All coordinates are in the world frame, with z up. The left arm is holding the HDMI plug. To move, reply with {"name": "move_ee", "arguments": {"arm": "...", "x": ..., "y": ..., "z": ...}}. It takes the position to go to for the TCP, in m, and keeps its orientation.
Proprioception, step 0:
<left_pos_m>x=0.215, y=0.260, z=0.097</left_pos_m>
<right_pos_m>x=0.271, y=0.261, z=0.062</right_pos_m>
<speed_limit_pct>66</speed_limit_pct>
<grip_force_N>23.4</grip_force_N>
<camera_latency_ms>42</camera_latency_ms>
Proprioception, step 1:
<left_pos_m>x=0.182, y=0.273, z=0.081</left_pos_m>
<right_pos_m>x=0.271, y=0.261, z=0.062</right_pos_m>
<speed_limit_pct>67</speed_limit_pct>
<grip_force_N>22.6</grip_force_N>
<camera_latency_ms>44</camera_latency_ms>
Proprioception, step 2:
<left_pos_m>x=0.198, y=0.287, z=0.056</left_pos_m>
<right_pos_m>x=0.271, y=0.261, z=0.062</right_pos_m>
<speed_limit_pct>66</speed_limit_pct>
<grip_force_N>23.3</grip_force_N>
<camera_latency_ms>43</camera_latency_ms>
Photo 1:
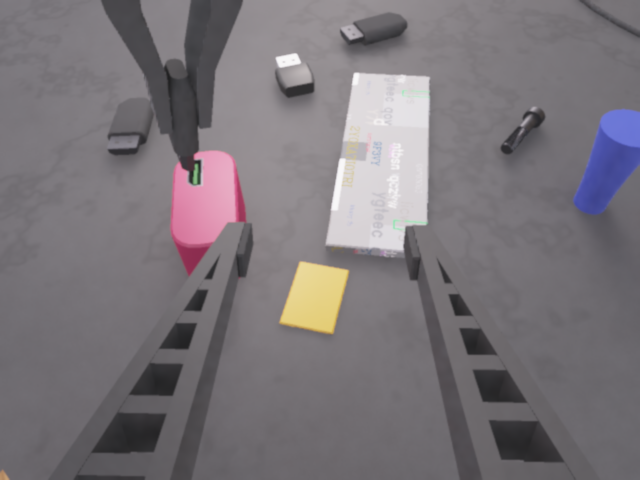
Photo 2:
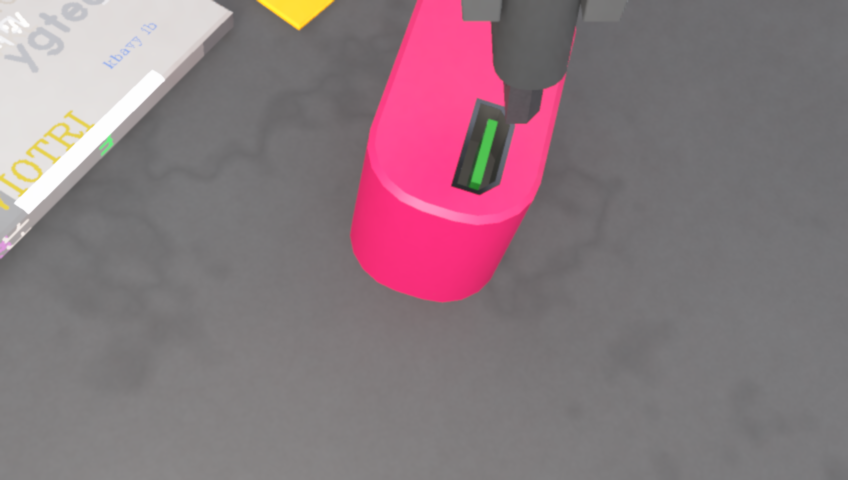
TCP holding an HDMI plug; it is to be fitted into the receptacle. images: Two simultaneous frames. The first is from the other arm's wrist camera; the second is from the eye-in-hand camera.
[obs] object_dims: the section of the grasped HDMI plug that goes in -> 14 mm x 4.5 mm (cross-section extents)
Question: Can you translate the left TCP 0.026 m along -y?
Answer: {"name": "move_ee", "arguments": {"arm": "left", "x": 0.198, "y": 0.261, "z": 0.056}}
